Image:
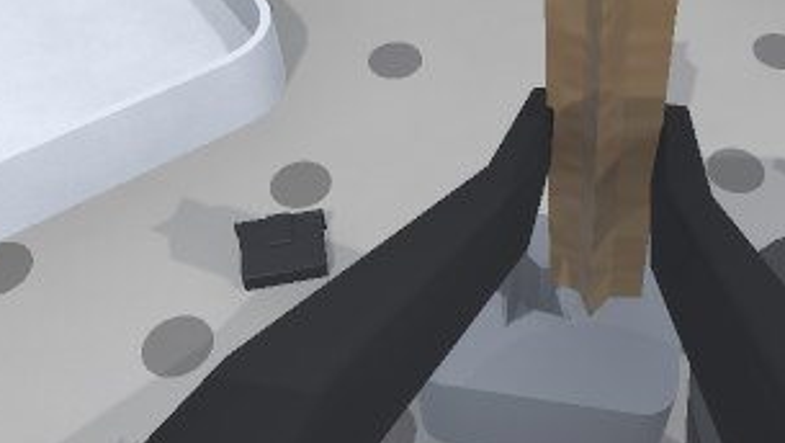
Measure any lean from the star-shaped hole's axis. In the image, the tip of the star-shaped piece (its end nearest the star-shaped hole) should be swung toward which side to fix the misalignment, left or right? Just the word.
left

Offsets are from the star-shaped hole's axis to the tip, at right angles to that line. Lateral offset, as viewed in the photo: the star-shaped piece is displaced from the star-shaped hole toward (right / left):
Right

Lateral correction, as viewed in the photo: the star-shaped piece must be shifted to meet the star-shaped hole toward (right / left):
Left

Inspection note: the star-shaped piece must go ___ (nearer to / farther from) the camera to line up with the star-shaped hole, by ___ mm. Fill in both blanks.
Farther from, 1.7 mm

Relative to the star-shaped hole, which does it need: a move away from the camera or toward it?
away

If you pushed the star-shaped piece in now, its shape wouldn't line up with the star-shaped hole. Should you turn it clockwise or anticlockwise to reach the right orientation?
Turn it clockwise.
